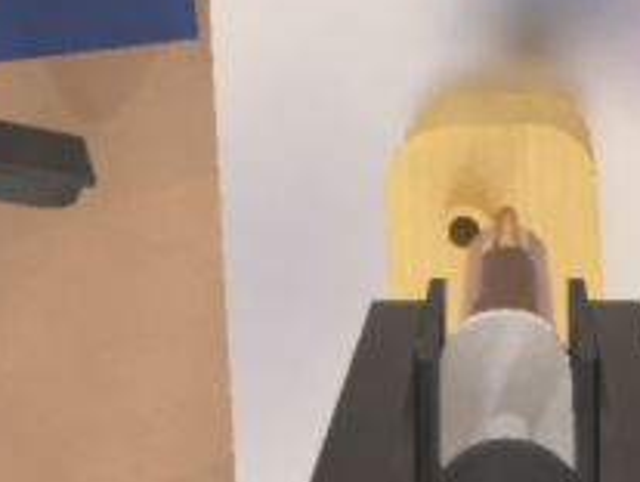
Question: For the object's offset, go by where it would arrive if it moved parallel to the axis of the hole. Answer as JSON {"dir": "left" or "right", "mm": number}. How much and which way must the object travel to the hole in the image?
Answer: {"dir": "left", "mm": 6}
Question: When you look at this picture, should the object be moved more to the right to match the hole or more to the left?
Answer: left
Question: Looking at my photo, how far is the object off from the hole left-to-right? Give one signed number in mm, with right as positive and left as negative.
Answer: +6 mm
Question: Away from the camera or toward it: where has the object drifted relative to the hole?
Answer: Toward it
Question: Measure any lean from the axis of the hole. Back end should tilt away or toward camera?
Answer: away
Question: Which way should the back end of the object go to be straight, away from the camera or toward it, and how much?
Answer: Away from the camera, 2 degrees.
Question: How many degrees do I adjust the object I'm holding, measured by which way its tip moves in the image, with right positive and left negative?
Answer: 2°
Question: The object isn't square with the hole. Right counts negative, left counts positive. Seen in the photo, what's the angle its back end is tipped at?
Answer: -2°
